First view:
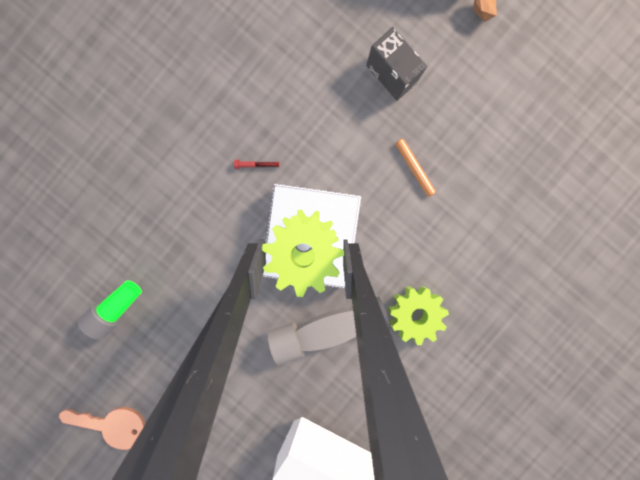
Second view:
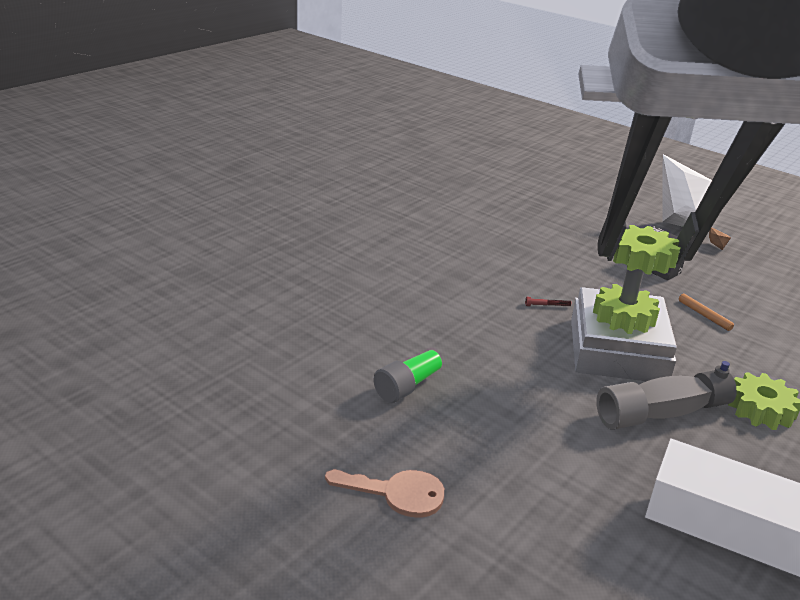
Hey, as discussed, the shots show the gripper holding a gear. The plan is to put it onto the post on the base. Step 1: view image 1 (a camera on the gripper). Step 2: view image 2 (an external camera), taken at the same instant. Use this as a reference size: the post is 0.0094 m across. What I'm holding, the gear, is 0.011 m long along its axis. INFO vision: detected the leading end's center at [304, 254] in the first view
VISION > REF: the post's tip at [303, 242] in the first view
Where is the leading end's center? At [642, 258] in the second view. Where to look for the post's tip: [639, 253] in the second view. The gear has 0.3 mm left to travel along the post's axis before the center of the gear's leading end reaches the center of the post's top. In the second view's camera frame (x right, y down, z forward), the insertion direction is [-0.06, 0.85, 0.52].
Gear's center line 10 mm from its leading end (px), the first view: [302, 255]
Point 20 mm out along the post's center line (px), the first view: [301, 244]
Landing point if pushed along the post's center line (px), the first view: [304, 254]
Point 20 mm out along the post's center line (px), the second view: [646, 221]

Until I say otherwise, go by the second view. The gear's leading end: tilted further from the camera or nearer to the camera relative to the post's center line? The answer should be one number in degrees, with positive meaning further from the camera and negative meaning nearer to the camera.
0
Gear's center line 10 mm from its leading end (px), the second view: [645, 242]
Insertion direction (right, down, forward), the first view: [0.00, -0.04, 1.00]
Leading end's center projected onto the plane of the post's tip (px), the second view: [642, 258]

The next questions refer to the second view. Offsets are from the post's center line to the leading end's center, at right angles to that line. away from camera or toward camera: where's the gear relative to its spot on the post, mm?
toward camera, 5.1 mm

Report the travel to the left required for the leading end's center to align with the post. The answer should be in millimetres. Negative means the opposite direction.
2.0

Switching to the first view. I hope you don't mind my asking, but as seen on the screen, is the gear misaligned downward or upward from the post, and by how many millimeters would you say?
Downward, 5.5 mm

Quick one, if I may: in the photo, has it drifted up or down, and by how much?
Down, 5.5 mm
